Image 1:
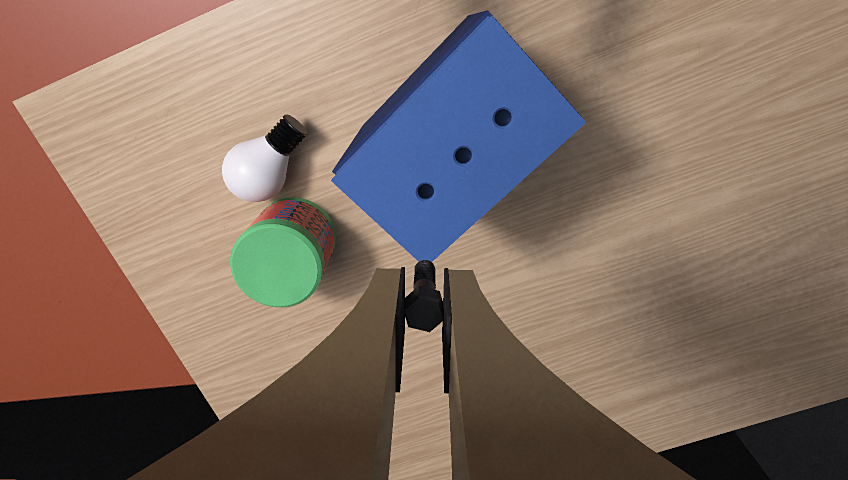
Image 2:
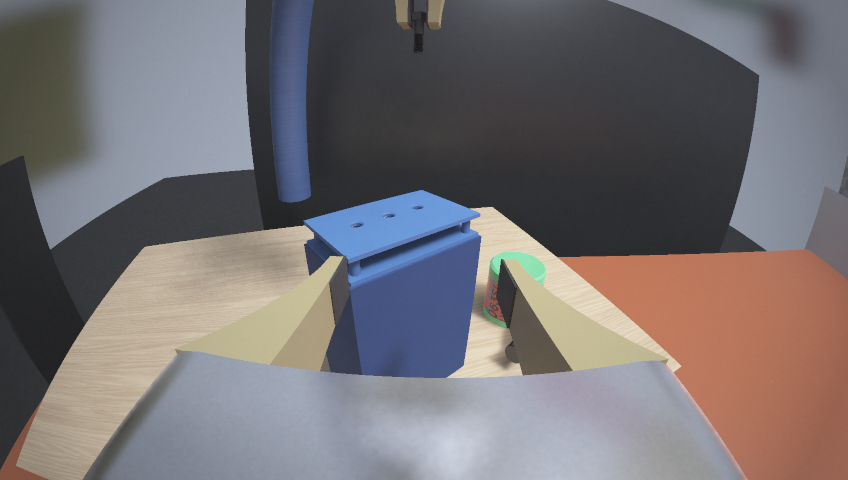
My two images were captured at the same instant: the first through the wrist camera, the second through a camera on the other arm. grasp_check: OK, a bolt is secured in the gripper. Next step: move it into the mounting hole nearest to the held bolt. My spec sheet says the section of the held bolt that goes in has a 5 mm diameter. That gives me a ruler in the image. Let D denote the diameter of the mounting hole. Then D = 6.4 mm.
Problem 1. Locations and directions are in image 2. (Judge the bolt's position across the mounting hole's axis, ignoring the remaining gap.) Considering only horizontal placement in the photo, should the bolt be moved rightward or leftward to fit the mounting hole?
It should be moved rightward.
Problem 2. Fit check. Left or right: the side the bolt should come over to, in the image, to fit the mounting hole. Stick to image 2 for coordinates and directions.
Right
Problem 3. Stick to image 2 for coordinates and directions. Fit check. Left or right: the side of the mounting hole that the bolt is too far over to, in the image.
Left
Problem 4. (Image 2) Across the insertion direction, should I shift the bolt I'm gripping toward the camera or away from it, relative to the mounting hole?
I should shift it away from the camera.
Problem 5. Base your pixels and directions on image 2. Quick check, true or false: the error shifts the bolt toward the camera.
True
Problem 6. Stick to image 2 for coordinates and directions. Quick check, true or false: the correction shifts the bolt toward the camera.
False
